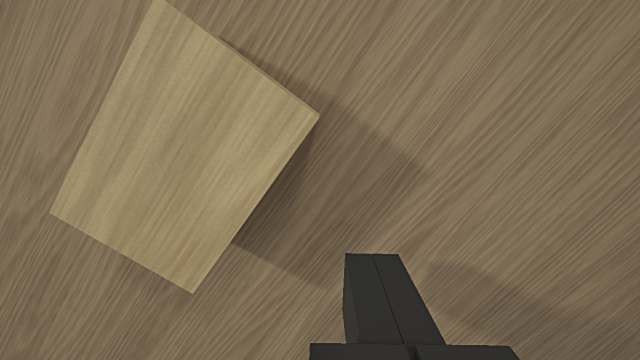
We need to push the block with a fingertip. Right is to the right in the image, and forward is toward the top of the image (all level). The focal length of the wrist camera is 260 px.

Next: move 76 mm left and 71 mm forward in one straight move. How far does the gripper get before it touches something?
About 36 mm
